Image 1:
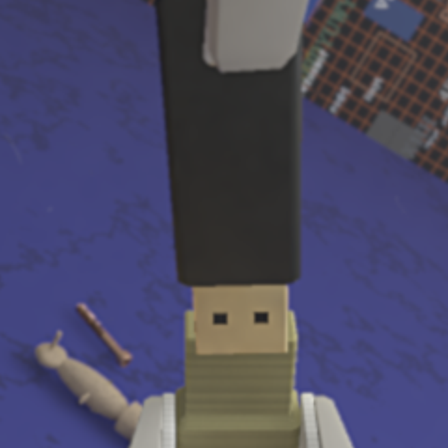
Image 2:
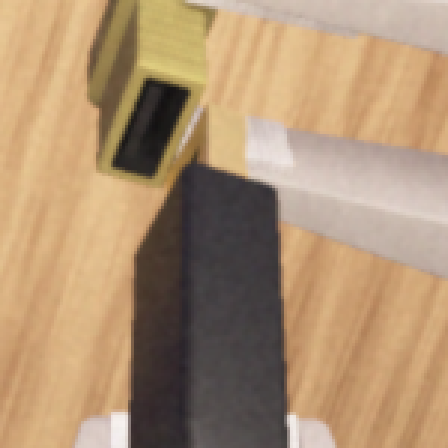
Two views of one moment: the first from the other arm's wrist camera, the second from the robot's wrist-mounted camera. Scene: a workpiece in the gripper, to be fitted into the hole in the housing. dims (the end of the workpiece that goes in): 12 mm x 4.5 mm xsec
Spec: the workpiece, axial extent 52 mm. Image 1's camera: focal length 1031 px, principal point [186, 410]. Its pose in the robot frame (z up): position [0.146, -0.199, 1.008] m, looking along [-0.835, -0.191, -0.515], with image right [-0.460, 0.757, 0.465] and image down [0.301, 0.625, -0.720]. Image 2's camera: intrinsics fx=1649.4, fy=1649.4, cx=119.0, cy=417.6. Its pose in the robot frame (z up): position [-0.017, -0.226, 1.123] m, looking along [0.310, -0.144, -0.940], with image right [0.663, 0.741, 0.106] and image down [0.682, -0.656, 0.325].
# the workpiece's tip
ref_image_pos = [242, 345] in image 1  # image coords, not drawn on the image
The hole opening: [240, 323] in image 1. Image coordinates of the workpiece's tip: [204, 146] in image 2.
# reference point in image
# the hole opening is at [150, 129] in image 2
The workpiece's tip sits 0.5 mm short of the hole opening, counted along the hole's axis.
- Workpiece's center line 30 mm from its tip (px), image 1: [234, 131]
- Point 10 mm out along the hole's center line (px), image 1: [242, 260]
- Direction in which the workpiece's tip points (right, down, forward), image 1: [0.06, 0.79, 0.61]
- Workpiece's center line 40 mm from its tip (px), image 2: [205, 429]
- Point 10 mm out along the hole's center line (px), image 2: [149, 186]
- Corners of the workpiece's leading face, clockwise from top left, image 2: [207, 99], [246, 112], [201, 191], [164, 179]
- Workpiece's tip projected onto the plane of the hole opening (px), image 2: [204, 143]
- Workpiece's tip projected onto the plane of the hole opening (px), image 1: [242, 348]
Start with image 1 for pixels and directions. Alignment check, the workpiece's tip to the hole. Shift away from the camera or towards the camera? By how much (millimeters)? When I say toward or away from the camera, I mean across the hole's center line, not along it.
Away, 6.2 mm
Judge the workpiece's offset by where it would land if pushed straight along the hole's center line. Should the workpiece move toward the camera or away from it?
away
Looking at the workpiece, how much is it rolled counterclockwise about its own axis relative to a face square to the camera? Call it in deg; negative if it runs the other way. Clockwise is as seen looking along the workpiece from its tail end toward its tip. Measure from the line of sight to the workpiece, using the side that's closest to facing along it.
-2
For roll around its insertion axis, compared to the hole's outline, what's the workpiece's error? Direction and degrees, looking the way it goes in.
Clockwise 3°
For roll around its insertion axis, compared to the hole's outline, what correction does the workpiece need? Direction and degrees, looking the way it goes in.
Counterclockwise 3°
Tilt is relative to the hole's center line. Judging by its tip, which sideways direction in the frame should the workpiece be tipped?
Left
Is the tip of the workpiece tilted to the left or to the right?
The tip is tilted to the right.
